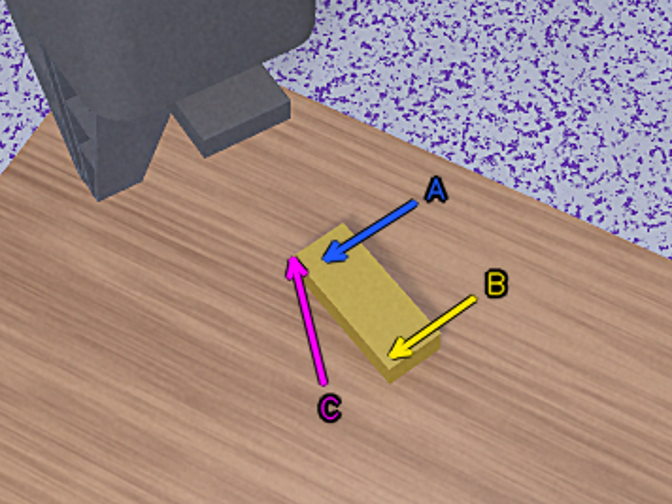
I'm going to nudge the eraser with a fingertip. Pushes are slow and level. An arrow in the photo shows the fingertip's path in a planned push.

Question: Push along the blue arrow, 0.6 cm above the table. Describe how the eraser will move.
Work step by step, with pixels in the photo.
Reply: The push goes from (413, 203) to (327, 258).
In the photo, it goes mostly left.
The center of mass is at (366, 302).
The push's line passes above the center of mass.
Pushing left, above the center of mass, turns it counterclockwise.
Answer: It slides, and turns counterclockwise by about 30° (seen from above).
